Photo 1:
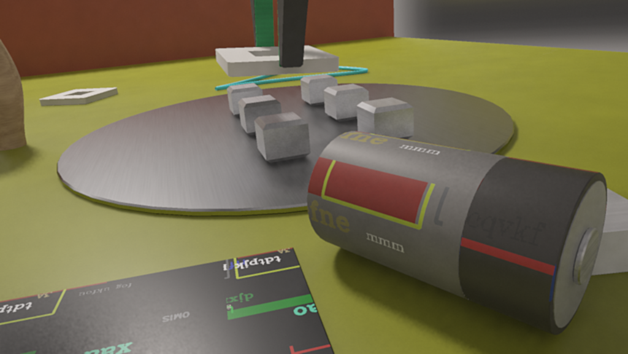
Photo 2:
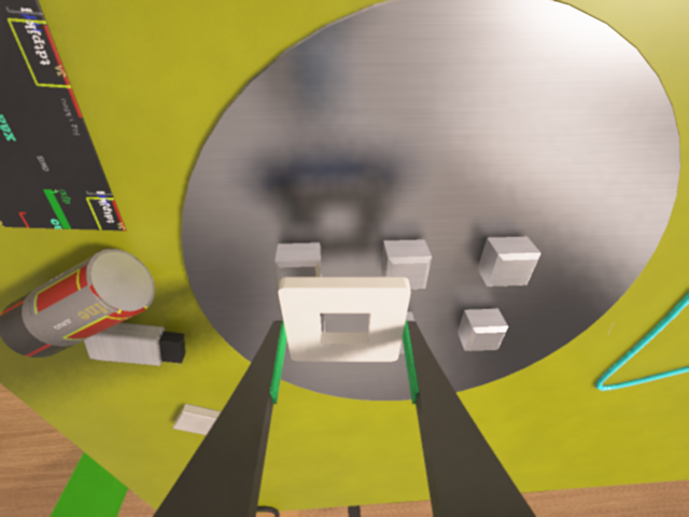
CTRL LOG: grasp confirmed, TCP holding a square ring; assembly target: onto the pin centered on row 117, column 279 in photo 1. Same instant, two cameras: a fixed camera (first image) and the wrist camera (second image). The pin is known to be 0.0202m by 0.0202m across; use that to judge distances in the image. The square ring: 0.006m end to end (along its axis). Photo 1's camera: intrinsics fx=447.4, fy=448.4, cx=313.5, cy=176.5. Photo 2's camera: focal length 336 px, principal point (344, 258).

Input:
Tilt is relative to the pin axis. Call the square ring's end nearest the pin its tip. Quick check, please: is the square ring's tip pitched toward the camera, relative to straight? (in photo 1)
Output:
No
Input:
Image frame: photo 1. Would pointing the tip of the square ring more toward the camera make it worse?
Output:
No
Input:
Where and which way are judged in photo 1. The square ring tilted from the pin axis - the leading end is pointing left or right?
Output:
left
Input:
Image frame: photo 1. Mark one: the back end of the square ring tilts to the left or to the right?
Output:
right
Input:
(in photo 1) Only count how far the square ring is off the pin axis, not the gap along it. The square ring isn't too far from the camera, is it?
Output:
Yes, it is.
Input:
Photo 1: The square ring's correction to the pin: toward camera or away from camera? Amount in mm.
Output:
Toward camera, 20.7 mm.
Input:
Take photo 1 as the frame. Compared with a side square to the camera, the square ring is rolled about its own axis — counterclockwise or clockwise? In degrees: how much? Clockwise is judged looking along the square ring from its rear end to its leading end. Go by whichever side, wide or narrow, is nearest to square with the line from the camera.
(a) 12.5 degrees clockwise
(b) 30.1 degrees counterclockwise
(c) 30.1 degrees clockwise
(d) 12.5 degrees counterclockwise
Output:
d
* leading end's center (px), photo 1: (273, 65)
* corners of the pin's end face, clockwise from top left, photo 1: (258, 116), (292, 111), (302, 118), (265, 124)
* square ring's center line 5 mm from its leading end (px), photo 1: (273, 55)
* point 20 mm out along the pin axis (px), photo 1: (275, 72)
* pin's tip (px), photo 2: (298, 280)
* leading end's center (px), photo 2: (344, 317)
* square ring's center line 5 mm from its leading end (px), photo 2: (344, 327)
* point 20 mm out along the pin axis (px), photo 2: (296, 312)
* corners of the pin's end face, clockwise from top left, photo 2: (279, 267), (315, 266), (317, 292), (283, 293)
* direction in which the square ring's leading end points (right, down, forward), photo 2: [0.00, -0.66, 0.75]
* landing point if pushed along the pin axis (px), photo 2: (342, 285)
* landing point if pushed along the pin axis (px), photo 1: (278, 108)
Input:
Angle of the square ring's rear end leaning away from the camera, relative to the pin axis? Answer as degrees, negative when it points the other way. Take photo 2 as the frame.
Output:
3.9
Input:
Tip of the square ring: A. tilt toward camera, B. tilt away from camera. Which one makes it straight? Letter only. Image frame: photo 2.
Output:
B
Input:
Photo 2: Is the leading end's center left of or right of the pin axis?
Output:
right
